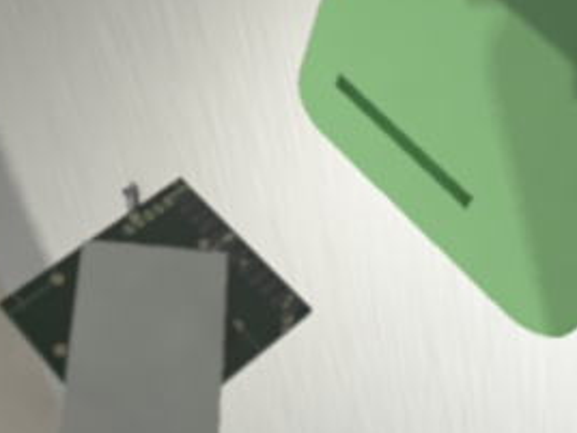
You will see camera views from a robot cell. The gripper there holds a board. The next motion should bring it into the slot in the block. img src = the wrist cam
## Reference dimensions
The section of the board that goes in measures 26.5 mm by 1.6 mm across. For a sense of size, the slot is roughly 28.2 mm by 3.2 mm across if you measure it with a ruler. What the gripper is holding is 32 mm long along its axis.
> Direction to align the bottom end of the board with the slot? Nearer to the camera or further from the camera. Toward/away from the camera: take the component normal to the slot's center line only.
further
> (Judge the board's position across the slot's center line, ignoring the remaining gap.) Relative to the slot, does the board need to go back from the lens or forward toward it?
Back from the lens, 3 mm.
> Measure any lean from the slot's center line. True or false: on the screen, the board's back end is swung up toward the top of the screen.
False
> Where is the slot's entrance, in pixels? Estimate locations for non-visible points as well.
(401, 139)
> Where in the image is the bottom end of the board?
(244, 242)
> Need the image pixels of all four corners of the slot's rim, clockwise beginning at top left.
(339, 72), (473, 198), (465, 209), (334, 85)
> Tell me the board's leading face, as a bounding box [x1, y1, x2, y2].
[180, 175, 314, 314]
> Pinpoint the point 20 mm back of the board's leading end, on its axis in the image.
(131, 327)
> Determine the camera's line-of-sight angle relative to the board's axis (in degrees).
65
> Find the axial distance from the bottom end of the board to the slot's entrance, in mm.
32
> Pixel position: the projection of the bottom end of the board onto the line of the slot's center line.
(239, 249)
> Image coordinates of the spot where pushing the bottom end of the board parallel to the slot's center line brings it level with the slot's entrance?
(408, 131)
